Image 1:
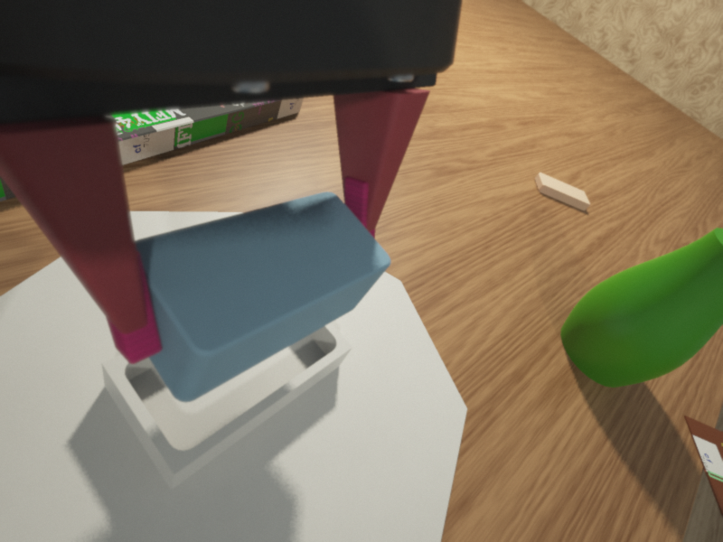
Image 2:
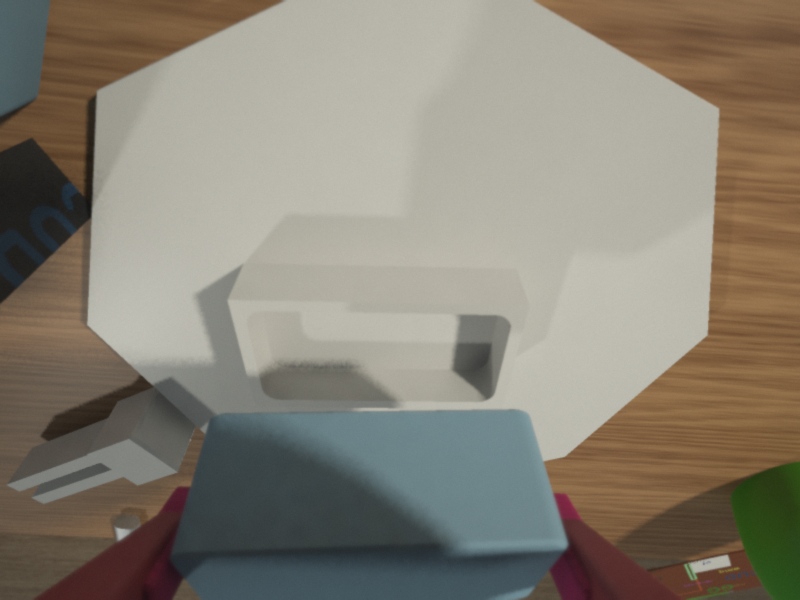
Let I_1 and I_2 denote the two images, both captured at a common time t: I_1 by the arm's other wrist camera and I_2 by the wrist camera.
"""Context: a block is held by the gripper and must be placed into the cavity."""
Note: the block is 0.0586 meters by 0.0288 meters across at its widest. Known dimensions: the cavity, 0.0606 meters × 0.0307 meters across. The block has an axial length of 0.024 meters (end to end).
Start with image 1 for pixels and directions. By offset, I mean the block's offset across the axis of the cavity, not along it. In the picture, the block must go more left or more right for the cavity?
More right

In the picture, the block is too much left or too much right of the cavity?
Too much left

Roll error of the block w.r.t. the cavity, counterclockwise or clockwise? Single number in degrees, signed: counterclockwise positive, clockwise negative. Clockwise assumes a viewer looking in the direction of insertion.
-1

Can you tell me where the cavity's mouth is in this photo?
(243, 354)

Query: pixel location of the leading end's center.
(255, 306)

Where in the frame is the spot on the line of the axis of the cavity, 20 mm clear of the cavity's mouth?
(255, 319)

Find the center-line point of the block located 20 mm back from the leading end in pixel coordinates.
(278, 262)

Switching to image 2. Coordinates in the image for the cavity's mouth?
(379, 360)

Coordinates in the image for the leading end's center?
(372, 449)

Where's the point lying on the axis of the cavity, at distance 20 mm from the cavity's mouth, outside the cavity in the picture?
(377, 429)

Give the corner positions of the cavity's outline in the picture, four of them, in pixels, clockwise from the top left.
(243, 310), (514, 315), (492, 402), (264, 399)

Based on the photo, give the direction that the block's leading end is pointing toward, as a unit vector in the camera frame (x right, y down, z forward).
[-0.05, -0.68, 0.73]

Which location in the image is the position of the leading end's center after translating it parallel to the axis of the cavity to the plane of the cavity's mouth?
(376, 357)

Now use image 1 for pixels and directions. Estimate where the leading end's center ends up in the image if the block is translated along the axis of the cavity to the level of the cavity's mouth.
(239, 353)
